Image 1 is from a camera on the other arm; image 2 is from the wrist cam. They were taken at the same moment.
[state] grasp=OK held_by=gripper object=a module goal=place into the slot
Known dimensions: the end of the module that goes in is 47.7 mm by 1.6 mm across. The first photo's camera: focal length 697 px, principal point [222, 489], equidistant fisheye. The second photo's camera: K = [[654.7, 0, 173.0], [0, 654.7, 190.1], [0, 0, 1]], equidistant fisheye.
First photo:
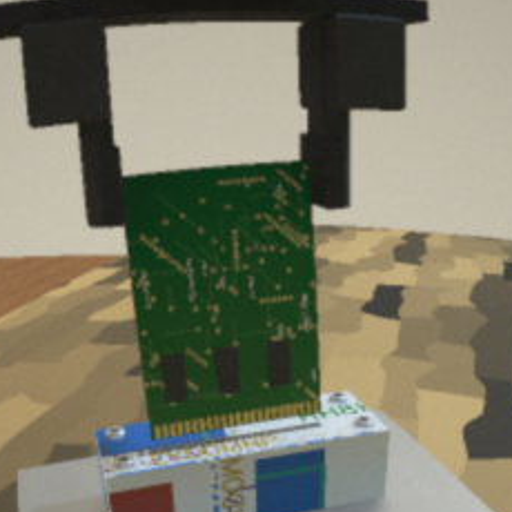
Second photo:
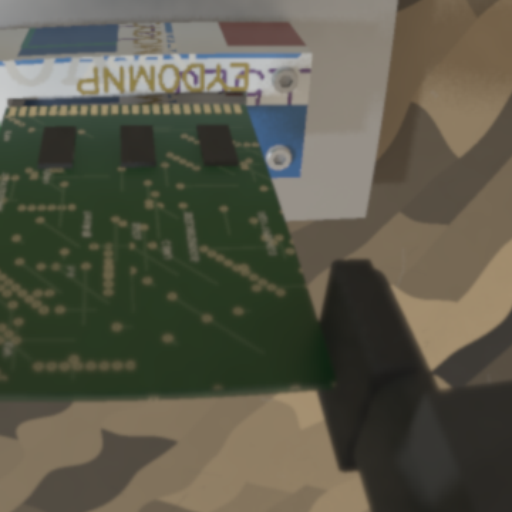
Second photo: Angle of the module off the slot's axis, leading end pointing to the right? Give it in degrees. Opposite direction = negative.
-1
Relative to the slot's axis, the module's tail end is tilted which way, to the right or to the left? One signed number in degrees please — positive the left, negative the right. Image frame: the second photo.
-1
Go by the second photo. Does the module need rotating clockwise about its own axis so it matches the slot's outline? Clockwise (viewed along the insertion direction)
No
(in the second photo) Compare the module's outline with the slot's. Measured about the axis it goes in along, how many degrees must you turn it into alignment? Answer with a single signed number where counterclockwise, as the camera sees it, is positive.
+2 degrees
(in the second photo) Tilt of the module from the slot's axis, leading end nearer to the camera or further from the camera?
Nearer
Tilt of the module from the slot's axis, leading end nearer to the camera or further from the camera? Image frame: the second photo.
Nearer
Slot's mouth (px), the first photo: [237, 437]
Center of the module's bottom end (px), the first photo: [237, 425]
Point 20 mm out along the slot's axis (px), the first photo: [235, 369]
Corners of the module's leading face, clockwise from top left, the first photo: [152, 438], [317, 411], [319, 413], [153, 440]
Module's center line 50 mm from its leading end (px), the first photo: [222, 240]
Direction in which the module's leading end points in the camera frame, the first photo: [0.08, 0.89, 0.45]
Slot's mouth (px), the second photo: [126, 100]
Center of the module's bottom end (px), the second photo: [126, 107]
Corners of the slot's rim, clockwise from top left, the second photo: [6, 98], [247, 90], [246, 104], [8, 112]
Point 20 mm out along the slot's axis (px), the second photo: [125, 145]
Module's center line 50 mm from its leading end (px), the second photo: [131, 284]
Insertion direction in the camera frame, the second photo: [-0.06, -0.52, 0.85]
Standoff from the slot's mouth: 4 mm
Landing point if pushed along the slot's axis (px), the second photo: [126, 100]
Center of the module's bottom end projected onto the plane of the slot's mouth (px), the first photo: [238, 437]
